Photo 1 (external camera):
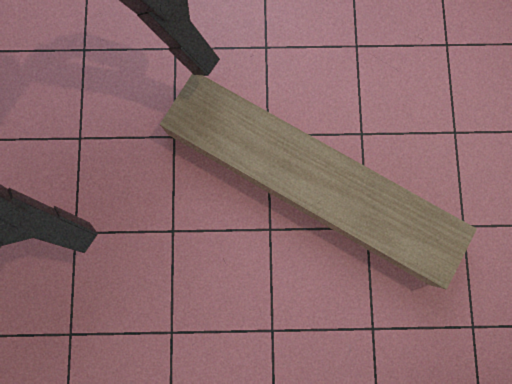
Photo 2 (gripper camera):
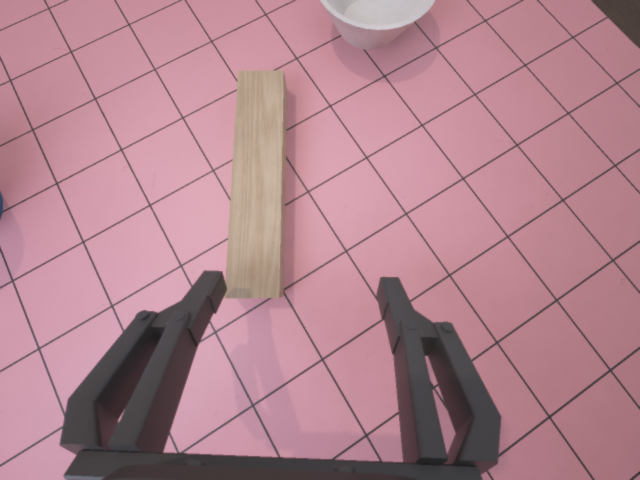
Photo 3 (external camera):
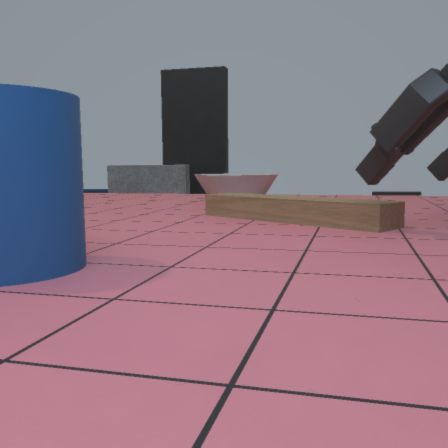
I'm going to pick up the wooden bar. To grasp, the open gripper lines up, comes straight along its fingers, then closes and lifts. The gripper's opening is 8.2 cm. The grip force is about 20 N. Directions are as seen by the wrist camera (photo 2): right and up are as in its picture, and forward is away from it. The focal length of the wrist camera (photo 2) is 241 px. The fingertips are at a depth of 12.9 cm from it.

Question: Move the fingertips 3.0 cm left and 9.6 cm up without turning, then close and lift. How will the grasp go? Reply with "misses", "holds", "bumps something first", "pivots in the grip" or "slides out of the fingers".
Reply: misses
